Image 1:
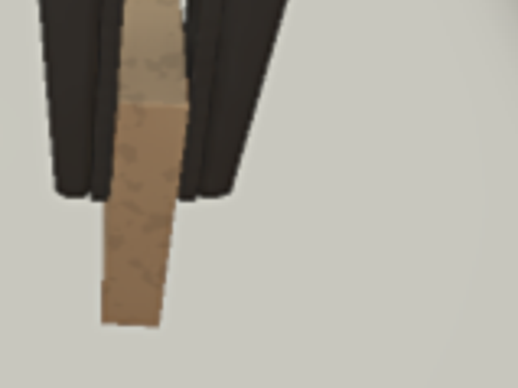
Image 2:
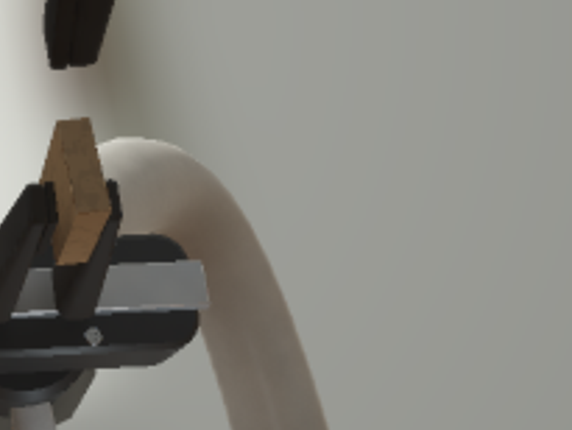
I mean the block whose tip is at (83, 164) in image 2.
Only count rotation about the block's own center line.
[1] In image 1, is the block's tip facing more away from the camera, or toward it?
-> Away

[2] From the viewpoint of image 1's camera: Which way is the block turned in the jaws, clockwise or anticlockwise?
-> Clockwise

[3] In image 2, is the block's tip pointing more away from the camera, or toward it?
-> Toward
